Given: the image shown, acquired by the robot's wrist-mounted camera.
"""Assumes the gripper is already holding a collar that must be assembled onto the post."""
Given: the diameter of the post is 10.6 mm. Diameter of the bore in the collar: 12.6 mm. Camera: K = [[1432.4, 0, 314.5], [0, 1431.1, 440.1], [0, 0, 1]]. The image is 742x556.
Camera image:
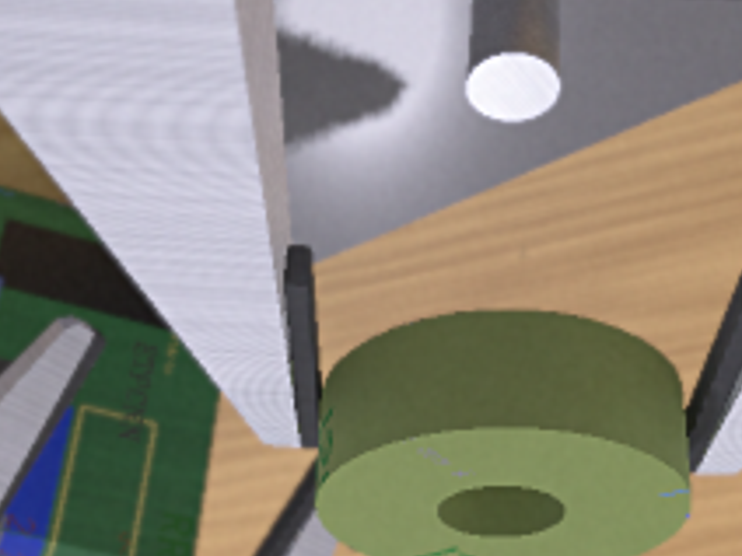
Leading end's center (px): x=499, y=401
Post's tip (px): x=512, y=88
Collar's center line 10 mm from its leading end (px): x=500, y=490
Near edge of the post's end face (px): x=514, y=53
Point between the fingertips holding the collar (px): x=496, y=445
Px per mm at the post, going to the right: 8.7
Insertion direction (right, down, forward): [0.10, -0.85, 0.51]
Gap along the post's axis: 41 mm
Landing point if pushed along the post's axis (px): x=509, y=106
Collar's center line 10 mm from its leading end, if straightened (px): x=496, y=486
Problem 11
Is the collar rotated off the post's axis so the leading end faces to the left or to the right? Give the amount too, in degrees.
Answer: Left, 2°
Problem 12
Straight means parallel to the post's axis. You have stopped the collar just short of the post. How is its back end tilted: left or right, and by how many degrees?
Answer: Right, 2°
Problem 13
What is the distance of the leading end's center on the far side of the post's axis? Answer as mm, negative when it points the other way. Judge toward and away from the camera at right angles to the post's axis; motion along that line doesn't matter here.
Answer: 3
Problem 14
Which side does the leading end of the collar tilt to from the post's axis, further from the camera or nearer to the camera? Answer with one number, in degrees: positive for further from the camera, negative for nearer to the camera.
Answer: -5
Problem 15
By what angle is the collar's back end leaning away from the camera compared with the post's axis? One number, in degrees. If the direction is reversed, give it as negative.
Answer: 5
